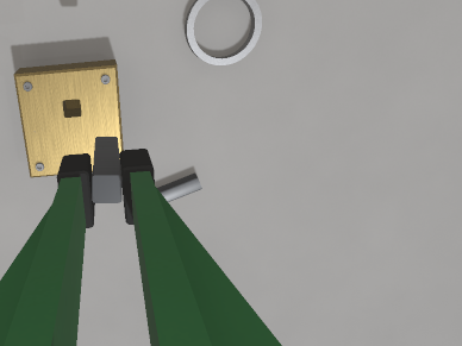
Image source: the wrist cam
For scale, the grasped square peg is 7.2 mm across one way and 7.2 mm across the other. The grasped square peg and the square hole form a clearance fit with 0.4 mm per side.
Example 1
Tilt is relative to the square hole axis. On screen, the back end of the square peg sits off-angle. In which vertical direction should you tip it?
Down
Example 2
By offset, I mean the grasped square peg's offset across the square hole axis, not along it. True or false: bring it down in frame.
True
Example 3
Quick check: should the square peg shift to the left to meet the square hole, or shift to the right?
It should shift to the left.
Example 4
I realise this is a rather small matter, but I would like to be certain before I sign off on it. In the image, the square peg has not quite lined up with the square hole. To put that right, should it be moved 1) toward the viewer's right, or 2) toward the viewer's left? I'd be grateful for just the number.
2
